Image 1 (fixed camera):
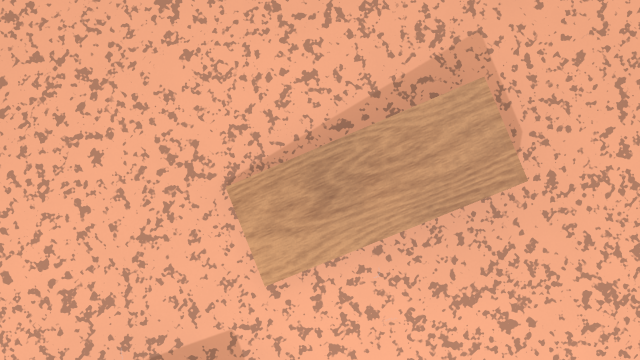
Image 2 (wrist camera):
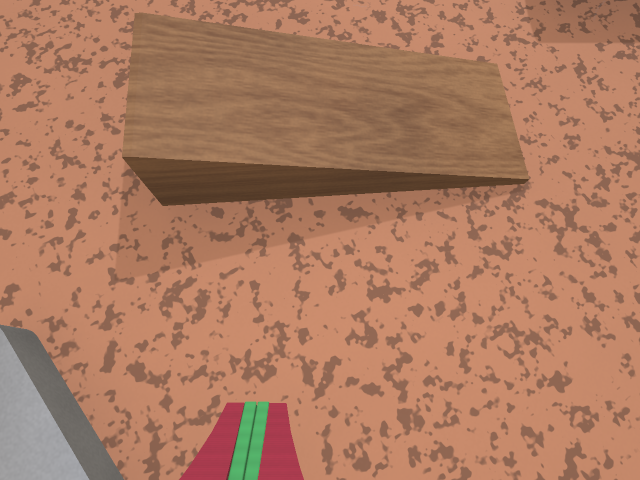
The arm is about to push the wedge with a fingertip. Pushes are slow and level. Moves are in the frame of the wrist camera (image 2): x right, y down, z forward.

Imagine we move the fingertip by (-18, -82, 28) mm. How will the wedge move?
It slides, and turns clockwise by about 30° (seen from above).

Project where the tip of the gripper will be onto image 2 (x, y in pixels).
(207, 75)
